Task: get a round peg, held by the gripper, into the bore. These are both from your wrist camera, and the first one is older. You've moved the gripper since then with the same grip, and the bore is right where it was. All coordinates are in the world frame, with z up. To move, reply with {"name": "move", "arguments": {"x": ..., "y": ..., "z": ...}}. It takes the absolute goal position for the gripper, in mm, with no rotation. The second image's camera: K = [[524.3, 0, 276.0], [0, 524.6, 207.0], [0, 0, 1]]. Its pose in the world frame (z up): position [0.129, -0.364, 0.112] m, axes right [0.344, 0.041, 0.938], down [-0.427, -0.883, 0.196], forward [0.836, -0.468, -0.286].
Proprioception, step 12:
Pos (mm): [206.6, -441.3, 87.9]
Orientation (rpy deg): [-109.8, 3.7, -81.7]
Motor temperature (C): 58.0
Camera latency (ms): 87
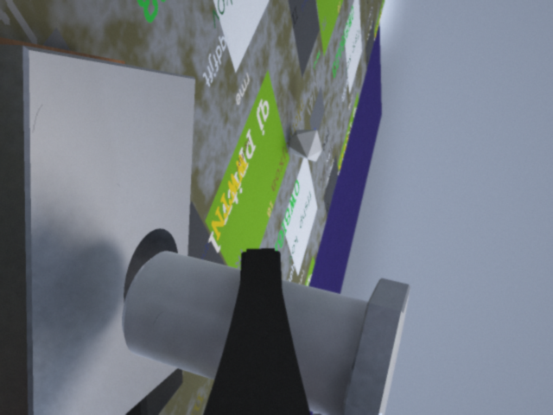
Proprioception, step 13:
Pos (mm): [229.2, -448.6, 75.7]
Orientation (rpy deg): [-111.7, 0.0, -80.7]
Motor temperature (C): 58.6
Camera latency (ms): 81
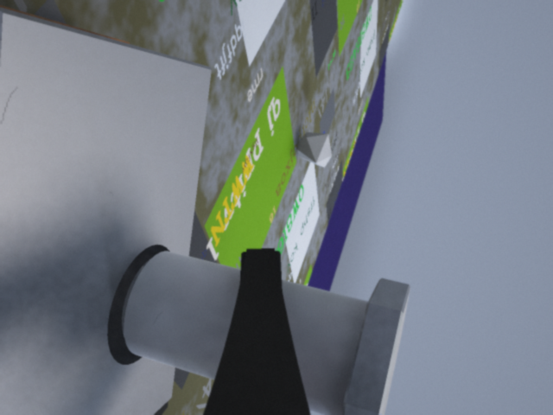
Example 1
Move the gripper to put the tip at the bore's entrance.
{"name": "move", "arguments": {"x": 227.9, "y": -448.8, "z": 75.5}}
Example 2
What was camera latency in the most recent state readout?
81 ms
